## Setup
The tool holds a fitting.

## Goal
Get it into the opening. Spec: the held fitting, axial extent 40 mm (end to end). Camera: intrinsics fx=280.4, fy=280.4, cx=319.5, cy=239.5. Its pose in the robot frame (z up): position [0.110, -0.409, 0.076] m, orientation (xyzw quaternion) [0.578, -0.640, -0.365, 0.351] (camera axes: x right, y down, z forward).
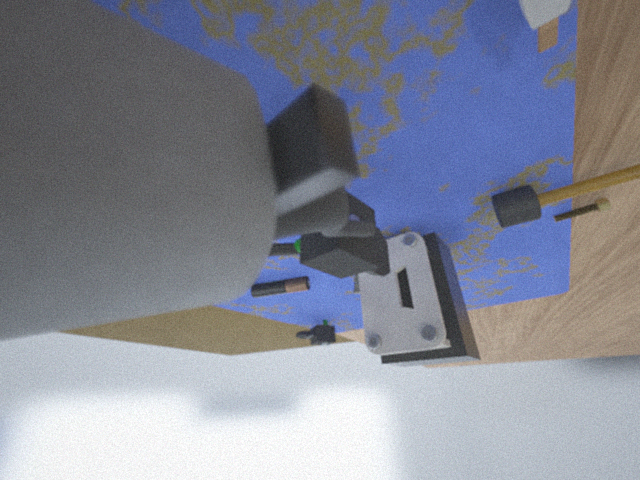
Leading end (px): [385, 258]
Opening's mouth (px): [403, 287]
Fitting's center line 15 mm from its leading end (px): [363, 247]
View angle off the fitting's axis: 37.6°
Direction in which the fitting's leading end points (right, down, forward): [0.71, 0.33, 0.63]
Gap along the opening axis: 21.8 mm
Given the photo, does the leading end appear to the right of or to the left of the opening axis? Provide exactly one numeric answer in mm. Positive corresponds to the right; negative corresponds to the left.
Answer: 2.7
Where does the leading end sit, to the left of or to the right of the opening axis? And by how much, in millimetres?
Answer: 2.7 mm right
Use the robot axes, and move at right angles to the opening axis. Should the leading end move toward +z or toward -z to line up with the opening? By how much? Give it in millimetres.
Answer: 6.1 mm +z
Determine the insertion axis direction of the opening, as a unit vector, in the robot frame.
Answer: [-0.83, -0.55, 0.00]
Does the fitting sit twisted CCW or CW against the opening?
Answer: It sits twisted 3.3° CW.
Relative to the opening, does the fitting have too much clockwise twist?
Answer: Yes.
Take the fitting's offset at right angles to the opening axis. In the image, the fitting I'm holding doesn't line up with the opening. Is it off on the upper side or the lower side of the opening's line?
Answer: upper
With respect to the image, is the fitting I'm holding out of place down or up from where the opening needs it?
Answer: up
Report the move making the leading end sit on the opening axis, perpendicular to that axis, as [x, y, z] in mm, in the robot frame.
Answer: [-1.6, 2.4, 6.1]
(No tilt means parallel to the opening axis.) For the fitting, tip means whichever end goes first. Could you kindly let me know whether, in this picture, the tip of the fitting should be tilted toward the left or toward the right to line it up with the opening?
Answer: The tip should be tilted toward the left.
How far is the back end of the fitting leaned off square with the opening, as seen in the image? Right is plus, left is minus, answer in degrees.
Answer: -6.3°
